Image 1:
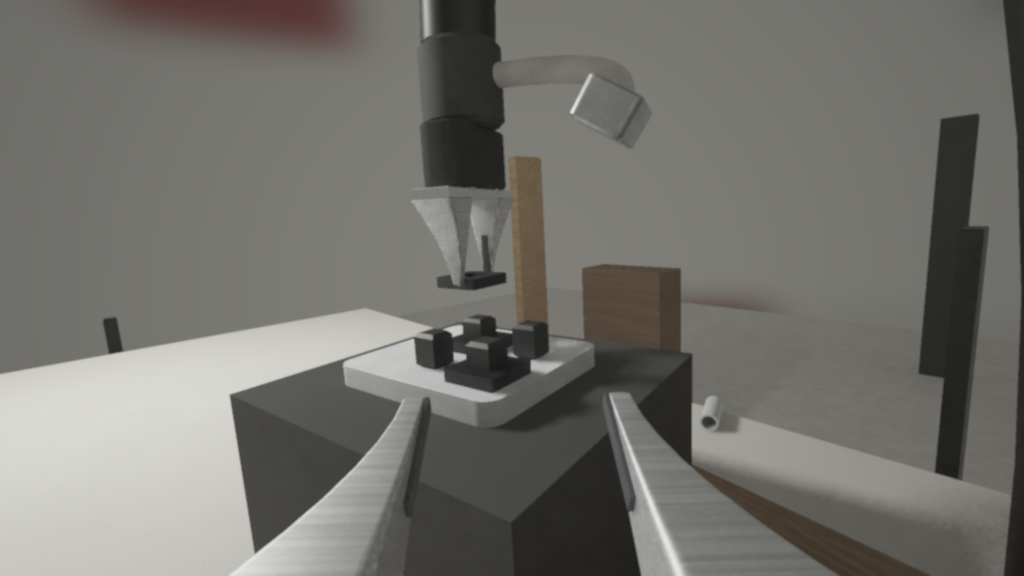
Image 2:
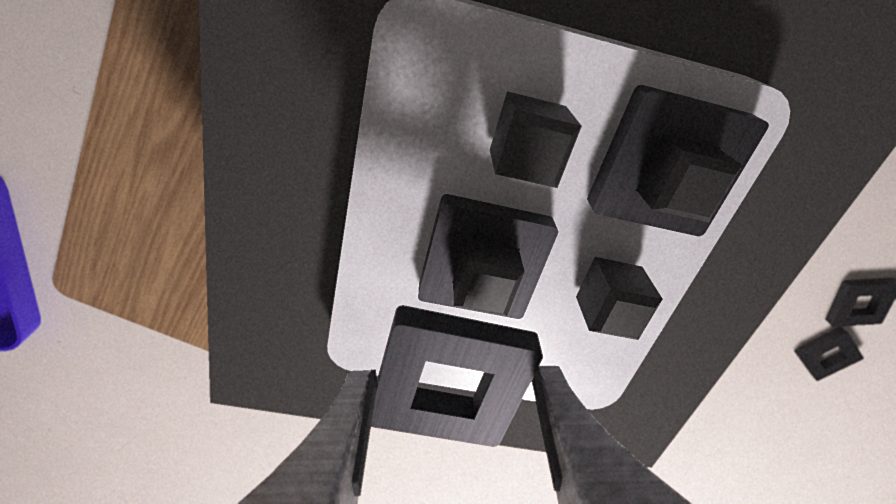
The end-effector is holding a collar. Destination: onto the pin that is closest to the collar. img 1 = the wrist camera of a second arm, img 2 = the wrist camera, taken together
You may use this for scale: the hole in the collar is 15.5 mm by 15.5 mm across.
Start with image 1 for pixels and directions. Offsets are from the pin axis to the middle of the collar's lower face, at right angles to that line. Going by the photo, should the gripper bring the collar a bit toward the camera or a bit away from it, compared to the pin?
A bit toward the camera, 13 mm.
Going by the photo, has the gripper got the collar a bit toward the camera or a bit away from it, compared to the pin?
A bit away from the camera, 13 mm.
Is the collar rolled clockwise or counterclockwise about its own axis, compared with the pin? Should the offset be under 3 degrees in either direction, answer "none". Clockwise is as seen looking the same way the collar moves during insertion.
none
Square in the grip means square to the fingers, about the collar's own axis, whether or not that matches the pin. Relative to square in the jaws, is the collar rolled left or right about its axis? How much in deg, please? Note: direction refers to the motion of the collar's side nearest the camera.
16.5 degrees left
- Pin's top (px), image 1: [478, 316]
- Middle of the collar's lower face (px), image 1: [472, 285]
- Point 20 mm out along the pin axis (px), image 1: [476, 285]
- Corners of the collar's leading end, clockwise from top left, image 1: [436, 287], [471, 280], [507, 282], [473, 290]
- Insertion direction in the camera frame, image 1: [0.05, 0.99, 0.16]
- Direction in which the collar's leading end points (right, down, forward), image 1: [0.05, 0.99, 0.16]
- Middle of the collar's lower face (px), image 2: [450, 369]
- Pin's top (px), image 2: [489, 293]
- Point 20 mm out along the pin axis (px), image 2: [496, 347]
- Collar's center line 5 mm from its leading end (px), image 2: [451, 385]
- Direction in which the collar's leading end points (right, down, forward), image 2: [-0.01, -0.53, 0.85]
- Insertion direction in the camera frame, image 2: [-0.01, -0.53, 0.85]
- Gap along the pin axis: 18 mm
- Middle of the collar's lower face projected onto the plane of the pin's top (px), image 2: [449, 319]
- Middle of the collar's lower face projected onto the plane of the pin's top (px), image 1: [474, 312]
